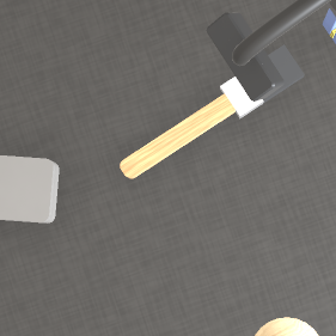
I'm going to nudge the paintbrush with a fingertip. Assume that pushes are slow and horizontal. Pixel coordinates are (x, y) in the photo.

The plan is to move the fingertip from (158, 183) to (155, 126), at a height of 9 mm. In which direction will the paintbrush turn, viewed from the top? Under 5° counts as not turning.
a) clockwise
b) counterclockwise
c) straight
a
